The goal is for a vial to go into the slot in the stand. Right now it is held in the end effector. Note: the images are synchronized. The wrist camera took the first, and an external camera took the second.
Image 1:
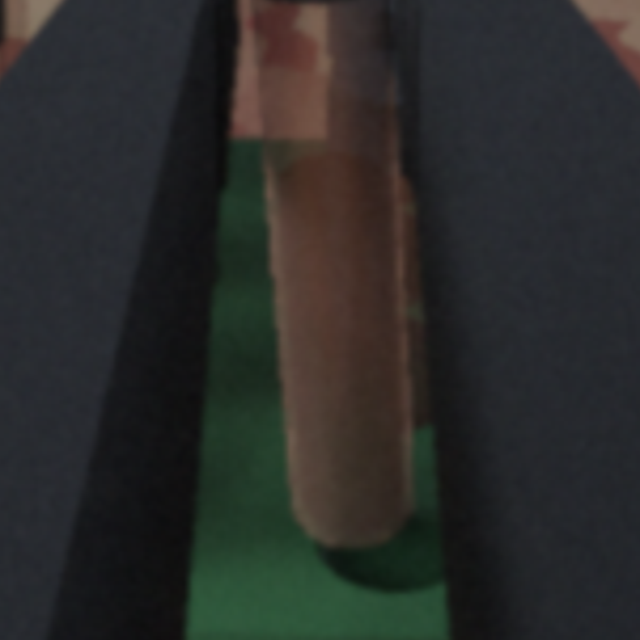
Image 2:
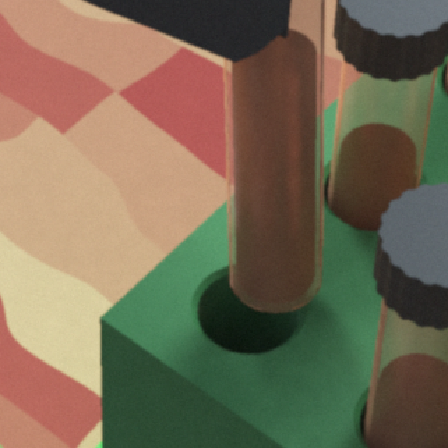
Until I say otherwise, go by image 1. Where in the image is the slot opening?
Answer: [390, 544]
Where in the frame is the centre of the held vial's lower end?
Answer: [353, 508]
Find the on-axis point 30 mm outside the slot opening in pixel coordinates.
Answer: [405, 246]
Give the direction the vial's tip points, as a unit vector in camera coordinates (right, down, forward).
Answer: [0.06, 0.92, 0.39]
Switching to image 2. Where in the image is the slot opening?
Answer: [248, 309]
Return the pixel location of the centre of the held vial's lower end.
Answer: [275, 283]
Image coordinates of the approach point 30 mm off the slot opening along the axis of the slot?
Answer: [259, 150]
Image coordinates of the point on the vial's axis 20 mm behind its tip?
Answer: [274, 158]
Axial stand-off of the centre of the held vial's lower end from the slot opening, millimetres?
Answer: 3 mm
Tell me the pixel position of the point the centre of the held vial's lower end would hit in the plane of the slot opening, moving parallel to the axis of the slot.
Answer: [274, 297]
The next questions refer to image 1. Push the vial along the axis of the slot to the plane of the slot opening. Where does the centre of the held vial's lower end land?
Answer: [352, 534]
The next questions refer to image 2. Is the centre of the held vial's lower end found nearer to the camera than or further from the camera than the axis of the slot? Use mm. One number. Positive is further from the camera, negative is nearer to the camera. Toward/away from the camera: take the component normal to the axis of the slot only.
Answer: 2
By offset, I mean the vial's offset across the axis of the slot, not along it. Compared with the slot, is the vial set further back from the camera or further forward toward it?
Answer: Further back
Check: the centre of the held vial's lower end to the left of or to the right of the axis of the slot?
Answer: right
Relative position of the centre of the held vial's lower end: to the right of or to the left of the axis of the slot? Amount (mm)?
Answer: 3 mm right
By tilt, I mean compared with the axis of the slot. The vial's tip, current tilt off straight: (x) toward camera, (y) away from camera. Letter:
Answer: x
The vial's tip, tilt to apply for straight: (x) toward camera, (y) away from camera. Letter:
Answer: y
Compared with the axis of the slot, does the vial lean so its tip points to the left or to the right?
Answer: right
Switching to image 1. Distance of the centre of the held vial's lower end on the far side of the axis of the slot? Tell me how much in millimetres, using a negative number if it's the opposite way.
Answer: 1
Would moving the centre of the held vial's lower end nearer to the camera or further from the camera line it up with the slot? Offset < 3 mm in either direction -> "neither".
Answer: neither
